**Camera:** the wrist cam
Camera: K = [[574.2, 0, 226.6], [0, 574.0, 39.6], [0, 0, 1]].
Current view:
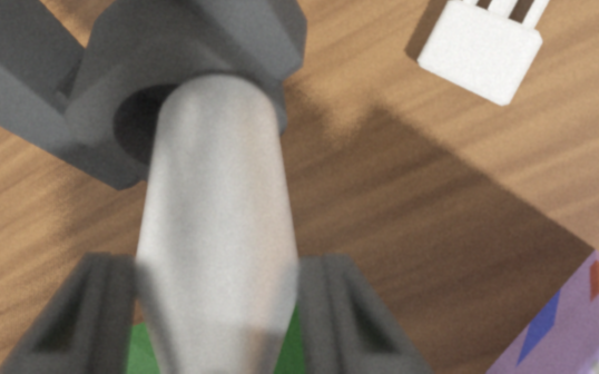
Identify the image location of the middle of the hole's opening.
[174, 129]

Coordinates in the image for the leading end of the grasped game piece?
[217, 124]

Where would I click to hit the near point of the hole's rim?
[175, 83]

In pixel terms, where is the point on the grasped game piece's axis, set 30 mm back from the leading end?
[217, 288]

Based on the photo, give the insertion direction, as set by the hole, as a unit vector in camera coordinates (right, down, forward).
[0.00, -0.60, 0.80]

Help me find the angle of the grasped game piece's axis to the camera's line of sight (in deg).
35°

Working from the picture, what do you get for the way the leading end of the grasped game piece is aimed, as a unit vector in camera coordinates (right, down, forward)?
[-0.01, -0.45, 0.89]

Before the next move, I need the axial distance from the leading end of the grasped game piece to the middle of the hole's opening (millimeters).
4 mm

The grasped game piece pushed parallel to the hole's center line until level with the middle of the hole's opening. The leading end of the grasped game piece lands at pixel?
[217, 105]

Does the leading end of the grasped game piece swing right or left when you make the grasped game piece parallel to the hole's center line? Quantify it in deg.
0°

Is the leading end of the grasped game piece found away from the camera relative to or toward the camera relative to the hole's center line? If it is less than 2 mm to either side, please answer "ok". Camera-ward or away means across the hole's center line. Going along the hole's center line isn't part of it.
Toward

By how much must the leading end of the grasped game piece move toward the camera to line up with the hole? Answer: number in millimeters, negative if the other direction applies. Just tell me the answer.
-6

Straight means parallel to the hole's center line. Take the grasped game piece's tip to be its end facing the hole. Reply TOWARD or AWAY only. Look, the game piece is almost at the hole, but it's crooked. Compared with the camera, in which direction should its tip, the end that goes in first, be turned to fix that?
TOWARD
